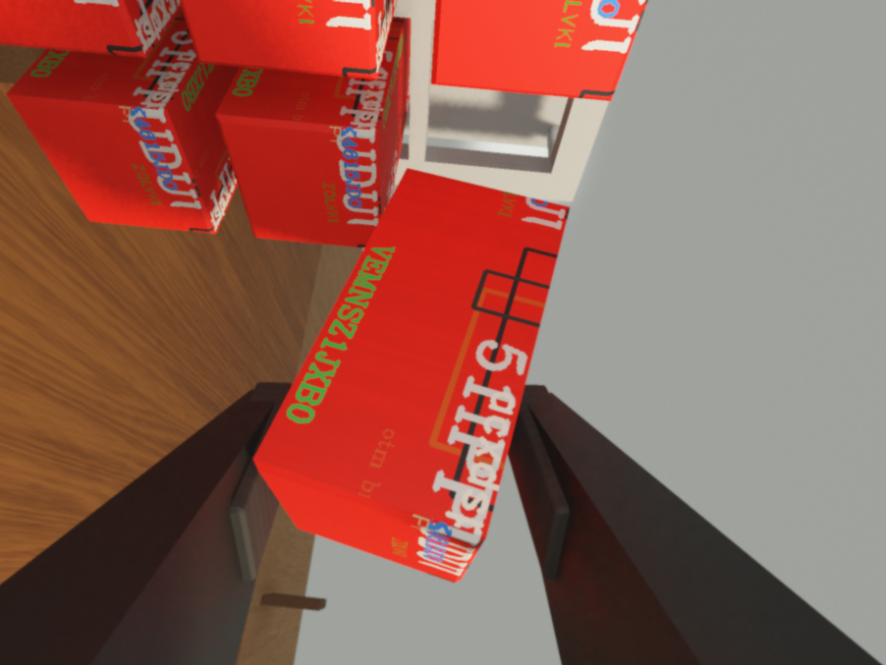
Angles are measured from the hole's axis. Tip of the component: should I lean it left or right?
Left.
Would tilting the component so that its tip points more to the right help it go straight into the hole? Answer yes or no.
no
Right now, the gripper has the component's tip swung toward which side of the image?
Right
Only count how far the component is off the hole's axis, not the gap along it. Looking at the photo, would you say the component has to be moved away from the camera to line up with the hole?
No
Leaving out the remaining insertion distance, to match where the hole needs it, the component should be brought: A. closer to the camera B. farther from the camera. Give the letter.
A
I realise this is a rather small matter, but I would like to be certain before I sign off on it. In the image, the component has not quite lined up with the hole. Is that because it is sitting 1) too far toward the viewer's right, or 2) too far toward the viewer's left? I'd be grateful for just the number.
2
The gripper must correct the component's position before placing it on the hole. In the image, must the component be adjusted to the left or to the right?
To the right
